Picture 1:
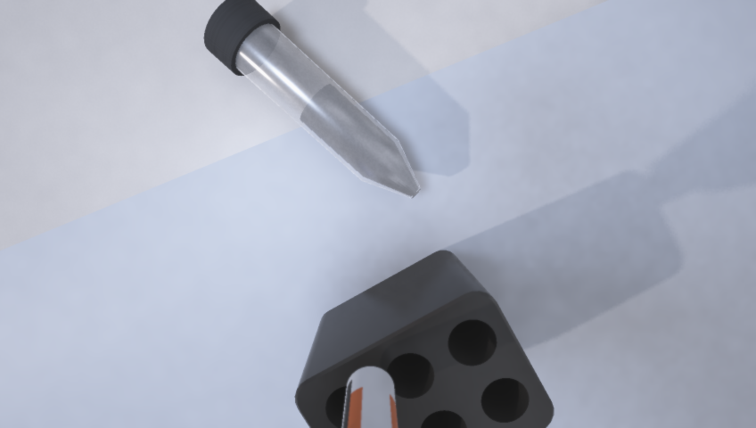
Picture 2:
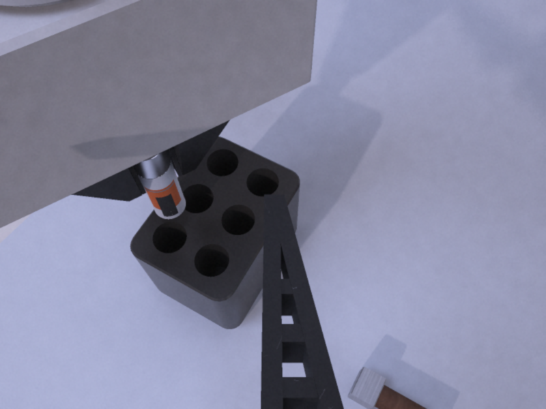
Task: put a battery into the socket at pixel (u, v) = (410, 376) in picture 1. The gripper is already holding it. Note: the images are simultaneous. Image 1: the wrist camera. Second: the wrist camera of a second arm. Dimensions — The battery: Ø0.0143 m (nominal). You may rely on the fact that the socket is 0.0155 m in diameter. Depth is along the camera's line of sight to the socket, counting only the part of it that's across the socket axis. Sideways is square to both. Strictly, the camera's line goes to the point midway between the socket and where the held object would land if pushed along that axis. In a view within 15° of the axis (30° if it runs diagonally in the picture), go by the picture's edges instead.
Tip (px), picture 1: (370, 387)
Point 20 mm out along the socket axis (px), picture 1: (418, 422)
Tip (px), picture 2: (169, 205)
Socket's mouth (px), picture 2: (197, 198)
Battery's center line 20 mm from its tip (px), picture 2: (160, 183)
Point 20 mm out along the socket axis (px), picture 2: (190, 177)
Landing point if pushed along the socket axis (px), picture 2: (172, 210)
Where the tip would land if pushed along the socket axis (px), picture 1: (370, 375)
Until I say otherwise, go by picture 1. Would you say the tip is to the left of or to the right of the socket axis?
Left
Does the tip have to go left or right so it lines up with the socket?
Right
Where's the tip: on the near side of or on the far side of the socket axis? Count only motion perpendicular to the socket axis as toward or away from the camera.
Near side
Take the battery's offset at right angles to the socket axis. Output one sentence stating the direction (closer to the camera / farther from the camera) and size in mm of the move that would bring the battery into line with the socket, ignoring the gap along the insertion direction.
Move it 1.1 mm farther from the camera.
